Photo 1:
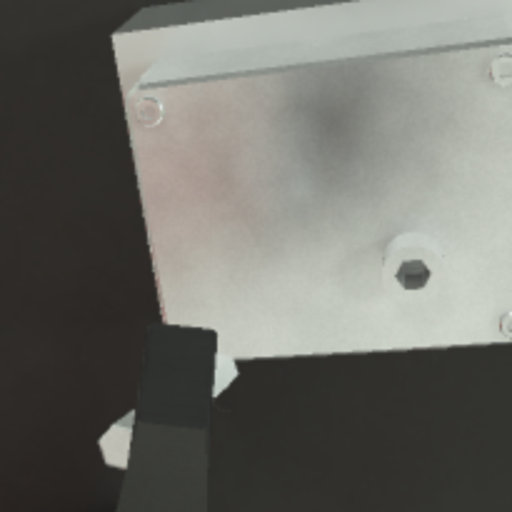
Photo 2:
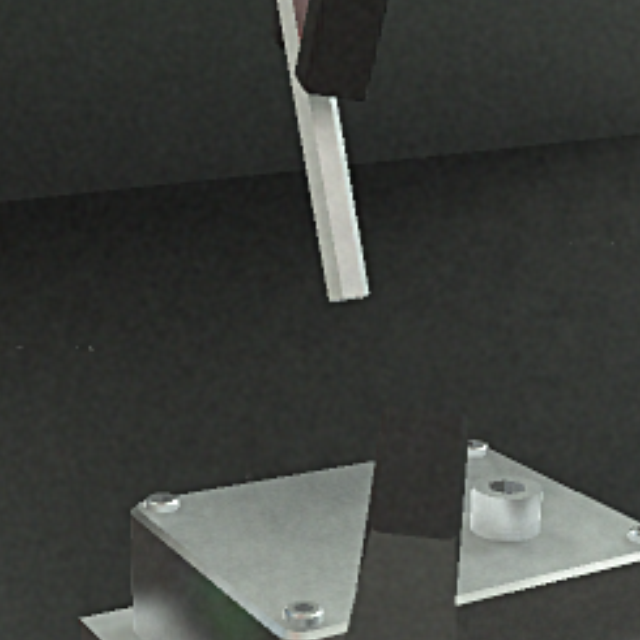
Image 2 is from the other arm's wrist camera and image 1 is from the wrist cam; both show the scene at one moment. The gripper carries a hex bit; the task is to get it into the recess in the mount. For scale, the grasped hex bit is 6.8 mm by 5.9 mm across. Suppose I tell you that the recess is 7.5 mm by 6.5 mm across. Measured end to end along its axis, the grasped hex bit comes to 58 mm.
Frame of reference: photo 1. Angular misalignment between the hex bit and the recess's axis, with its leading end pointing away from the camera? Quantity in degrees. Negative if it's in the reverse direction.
15
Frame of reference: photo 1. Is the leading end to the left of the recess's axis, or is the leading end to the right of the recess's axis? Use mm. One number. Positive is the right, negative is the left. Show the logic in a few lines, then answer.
Leading end at (221, 369), recess at (413, 274)
Gap along the axis ≈ 38.4 mm
Pushed straight in, it lands at (247, 288)
Its miss has a component of 161.2 px to the left
Scale that way ≈ 4.79 px/mm
Offset = 161.2 / 4.79 = 33.7 mm
Answer: -33.7
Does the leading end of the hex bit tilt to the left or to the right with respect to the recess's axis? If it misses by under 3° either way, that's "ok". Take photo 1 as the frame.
right
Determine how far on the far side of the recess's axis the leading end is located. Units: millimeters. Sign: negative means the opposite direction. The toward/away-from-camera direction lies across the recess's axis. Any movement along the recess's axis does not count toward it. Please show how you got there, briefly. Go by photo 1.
Photo 1: leading end at (221, 369), recess at (413, 274)
Photo 2: leading end at (349, 299), recess at (507, 486)
Let g be the gap along the axis, d the offset away from photo 1's camera, and s the offset to the right in photo 1
s ≈ -33.7 mm
In photo 1 it looks 16.8 mm out along the axis: 0.38 g + 0.91 d + 0.17 s = 16.8
In photo 2 it looks 28.8 mm out along the axis: 0.94 g - 0.31 d + 0.14 s = 28.8
Solving: g = 38.5 mm, d = 8.7 mm
Answer: 8.7
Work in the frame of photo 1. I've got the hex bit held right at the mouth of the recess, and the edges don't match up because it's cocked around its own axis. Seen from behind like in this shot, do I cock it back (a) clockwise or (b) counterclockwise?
b
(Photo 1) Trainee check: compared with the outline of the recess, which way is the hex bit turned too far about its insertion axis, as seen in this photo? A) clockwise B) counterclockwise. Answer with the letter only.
A
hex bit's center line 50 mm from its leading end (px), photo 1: (138, 434)
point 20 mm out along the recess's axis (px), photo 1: (413, 314)
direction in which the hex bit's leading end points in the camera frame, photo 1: [0.28, -0.19, 0.94]
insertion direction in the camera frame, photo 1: [0.19, -0.45, 0.87]
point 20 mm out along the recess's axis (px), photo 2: (514, 382)
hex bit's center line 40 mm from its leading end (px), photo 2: (307, 51)
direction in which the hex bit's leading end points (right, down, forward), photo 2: [0.16, 0.98, 0.11]
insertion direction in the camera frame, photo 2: [-0.04, 0.95, 0.31]
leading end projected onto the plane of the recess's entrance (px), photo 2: (343, 519)
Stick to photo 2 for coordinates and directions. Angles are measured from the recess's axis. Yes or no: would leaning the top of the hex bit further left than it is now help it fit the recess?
no
